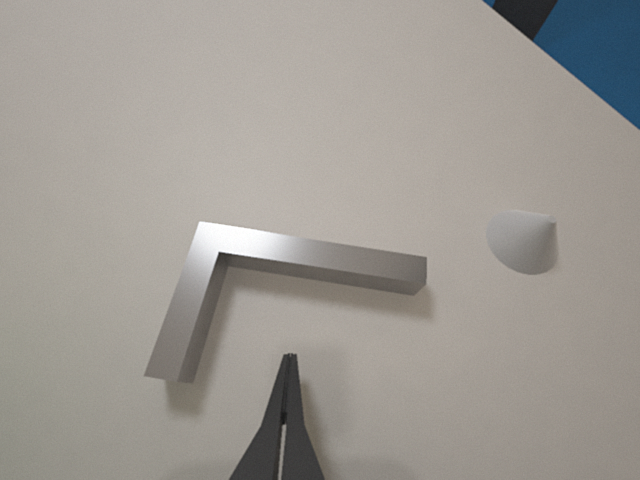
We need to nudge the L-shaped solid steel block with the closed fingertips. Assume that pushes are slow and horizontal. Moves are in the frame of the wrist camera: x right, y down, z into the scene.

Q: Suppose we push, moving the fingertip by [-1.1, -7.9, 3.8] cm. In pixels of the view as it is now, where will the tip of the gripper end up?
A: [278, 207]

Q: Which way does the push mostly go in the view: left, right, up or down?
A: up

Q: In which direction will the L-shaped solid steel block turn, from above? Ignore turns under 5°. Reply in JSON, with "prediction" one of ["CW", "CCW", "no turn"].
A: {"prediction": "CCW"}
